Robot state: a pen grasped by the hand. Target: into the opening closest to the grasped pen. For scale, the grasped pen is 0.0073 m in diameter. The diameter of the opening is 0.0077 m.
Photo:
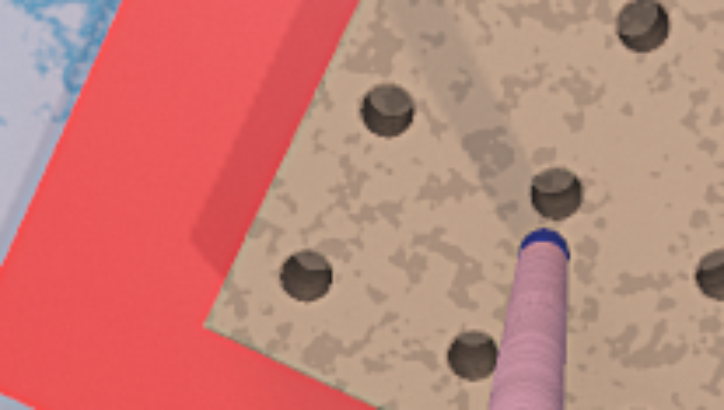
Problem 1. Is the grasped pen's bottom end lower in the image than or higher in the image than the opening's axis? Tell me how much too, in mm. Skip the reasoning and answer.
6.9 mm lower

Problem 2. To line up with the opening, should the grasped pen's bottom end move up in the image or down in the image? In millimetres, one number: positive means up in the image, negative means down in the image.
6.9

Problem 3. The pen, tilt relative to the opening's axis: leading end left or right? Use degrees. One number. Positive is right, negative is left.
3

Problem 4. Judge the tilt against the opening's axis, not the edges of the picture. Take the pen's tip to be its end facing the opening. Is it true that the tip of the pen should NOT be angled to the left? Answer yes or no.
no

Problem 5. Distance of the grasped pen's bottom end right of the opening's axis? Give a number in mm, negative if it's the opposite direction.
-2.1

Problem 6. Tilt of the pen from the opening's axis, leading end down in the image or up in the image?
down
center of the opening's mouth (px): [556, 195]
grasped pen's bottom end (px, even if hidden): [544, 252]
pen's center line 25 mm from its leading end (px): [541, 281]
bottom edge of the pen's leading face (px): [544, 270]
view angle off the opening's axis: 12°
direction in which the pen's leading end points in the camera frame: [0.02, -0.16, 0.99]
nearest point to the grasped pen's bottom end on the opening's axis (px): [559, 205]
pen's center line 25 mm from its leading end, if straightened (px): [550, 295]
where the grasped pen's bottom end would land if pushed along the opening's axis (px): [542, 241]
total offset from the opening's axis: 7.2 mm
